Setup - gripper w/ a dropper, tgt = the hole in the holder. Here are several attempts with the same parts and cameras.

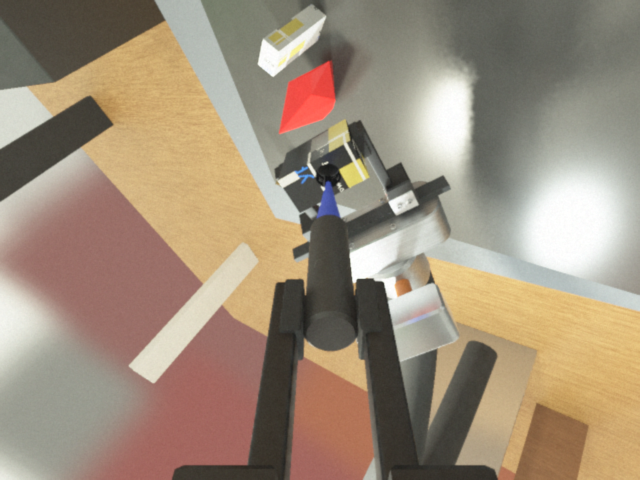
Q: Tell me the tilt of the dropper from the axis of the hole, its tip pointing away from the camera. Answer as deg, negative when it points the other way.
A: 0.0

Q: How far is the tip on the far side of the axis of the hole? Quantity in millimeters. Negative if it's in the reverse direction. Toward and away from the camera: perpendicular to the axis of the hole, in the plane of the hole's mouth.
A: 0

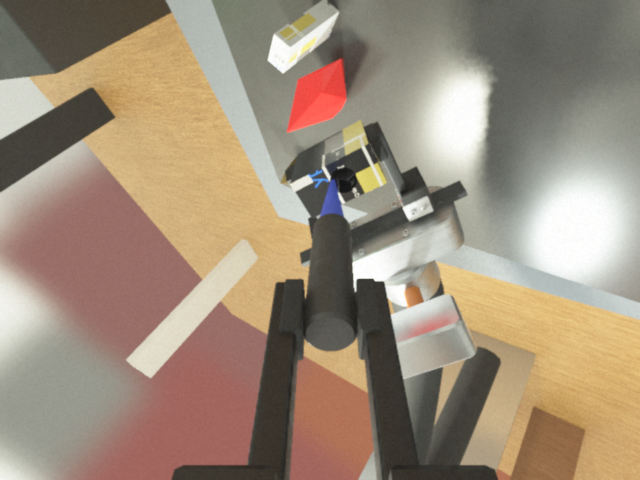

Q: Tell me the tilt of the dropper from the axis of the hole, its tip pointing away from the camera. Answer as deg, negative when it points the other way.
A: -0.4

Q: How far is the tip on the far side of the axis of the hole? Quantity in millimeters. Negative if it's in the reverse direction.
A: 0

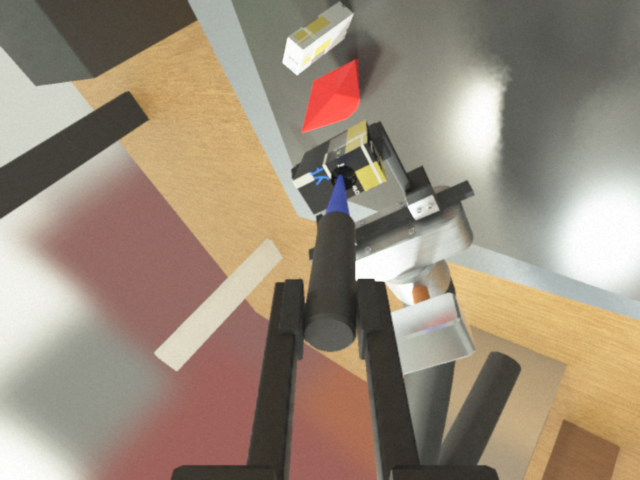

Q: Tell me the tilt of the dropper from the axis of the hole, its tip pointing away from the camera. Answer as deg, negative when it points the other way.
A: -2.0

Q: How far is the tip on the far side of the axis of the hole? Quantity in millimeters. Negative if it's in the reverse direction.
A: -3

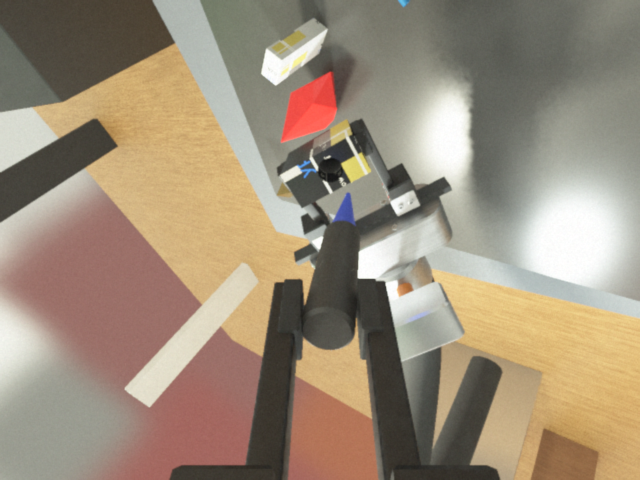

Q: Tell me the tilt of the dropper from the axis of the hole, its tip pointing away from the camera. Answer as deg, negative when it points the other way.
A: 0.9

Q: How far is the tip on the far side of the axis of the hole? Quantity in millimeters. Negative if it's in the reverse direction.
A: 10

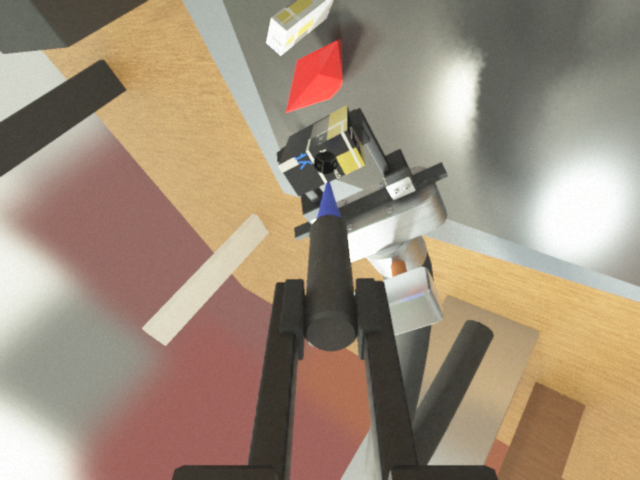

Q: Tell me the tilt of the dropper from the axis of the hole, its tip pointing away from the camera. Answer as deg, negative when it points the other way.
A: 4.5

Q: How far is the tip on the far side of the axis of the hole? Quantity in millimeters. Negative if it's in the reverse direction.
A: 1
